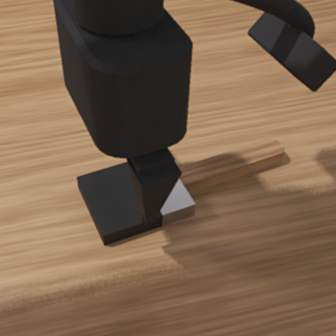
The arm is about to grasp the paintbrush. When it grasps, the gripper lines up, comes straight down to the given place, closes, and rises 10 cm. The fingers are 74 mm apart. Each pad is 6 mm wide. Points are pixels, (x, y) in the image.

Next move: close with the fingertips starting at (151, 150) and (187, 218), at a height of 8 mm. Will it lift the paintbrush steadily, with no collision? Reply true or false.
true
